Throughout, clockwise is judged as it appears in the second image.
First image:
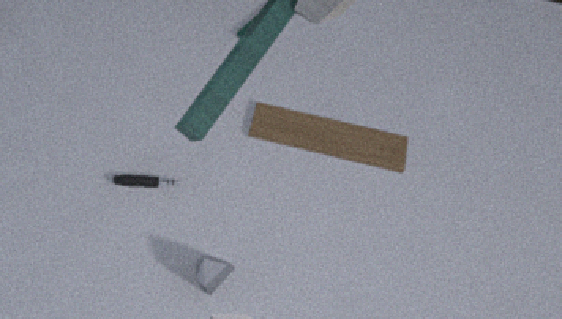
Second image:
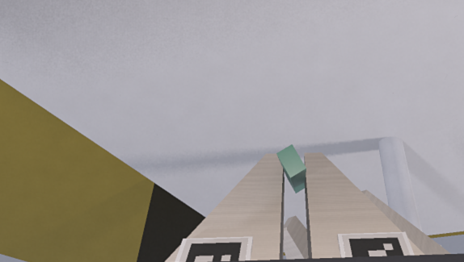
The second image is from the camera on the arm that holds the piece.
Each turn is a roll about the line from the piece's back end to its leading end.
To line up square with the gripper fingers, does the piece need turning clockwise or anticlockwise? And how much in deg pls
clockwise, 29.4°
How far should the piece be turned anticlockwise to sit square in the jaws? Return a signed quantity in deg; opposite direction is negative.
-29.4
